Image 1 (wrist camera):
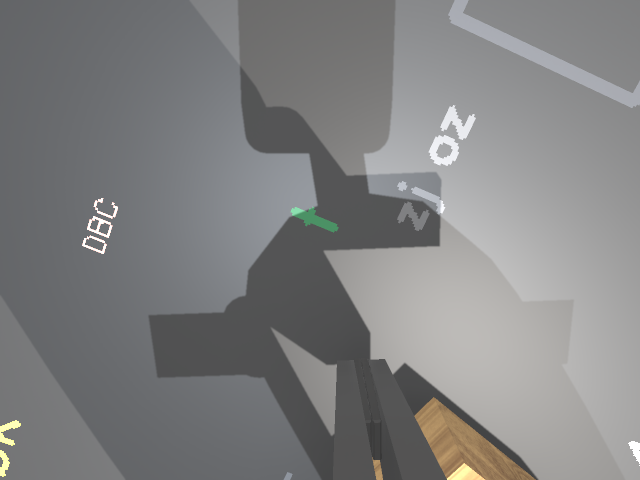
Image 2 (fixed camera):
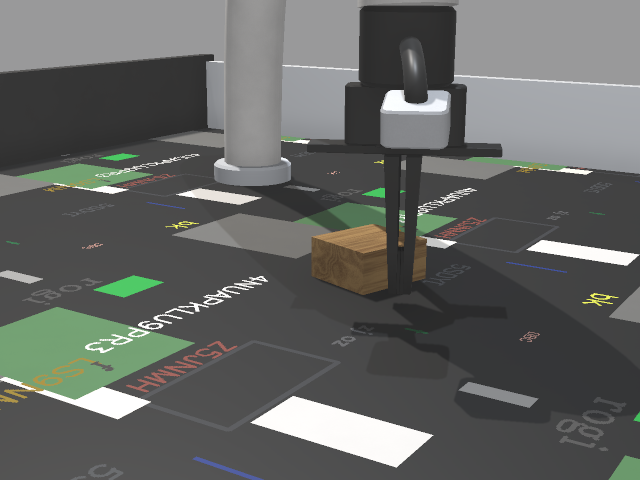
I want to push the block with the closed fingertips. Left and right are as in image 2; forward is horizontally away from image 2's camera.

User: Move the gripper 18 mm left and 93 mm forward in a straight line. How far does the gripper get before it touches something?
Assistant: About 21 mm
